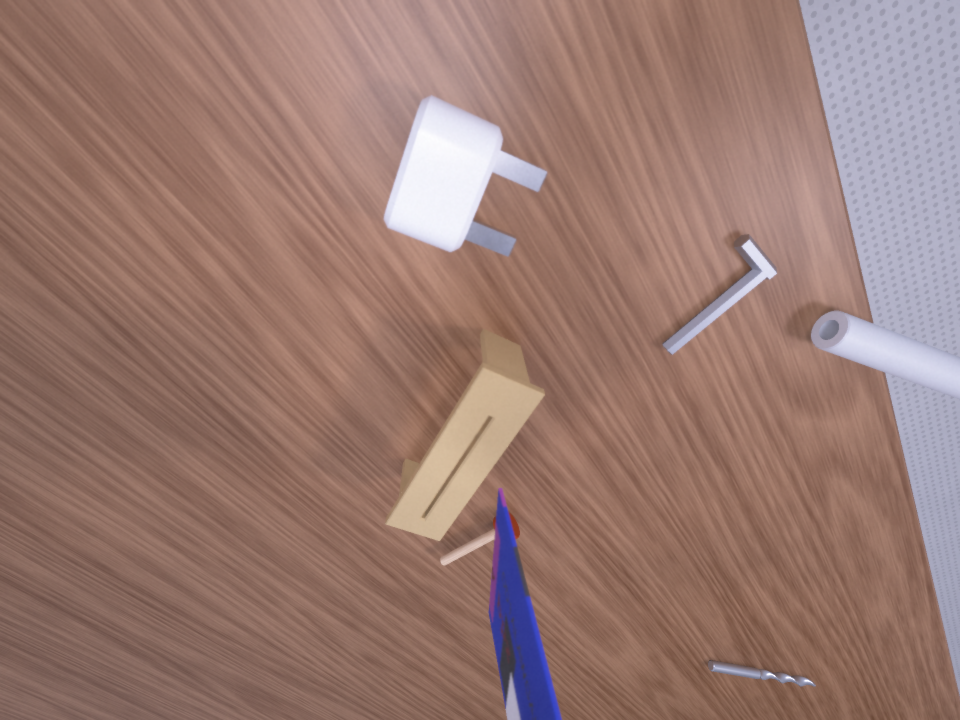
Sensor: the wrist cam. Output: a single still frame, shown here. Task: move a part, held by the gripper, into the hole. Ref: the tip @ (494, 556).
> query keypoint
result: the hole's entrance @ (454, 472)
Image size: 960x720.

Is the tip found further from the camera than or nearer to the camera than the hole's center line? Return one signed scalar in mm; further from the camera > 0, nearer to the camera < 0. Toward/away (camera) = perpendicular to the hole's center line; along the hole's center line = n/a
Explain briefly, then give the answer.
Tip at (494, 556), hole at (454, 472)
Gap along the axis ≈ 42.9 mm
Pushed straight in, it lands at (485, 452)
Its miss has a component of 18.1 px nearer to the camera
Scale that way ≈ 2.1 px/mm
Offset = 18.1 / 2.1 = 8.6 mm
=> -8.6
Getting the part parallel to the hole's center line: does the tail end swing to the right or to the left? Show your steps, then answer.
Tip at (494, 556)
30 mm back along its center line: (518, 671)
If it were straight, that would be at (504, 670)
The difference has a component of 13.8 px to the right
At about 4.44 px/mm, that's 13.8 / 4.44 = 3.1 mm
Its tail end leans asin(3.1 / 30) = 6° that way, so its tip points to the left
=> left
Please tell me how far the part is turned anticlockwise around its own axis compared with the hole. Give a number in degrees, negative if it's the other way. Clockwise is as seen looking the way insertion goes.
26
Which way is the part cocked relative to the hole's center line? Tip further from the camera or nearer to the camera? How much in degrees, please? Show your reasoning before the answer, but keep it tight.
Tip at (494, 556)
30 mm back along its center line: (518, 671)
If it were straight, that would be at (504, 670)
The difference has a component of 2.3 px further from the camera
At about 2.36 px/mm, that's 2.3 / 2.36 = 1.0 mm
Its tail end leans asin(1.0 / 30) = 2° that way, so its tip points nearer to the camera
=> nearer, 2°
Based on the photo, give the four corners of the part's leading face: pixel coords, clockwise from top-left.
(498, 491), (501, 491), (491, 608), (488, 609)
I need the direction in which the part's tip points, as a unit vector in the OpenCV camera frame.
[-0.16, -0.53, 0.83]
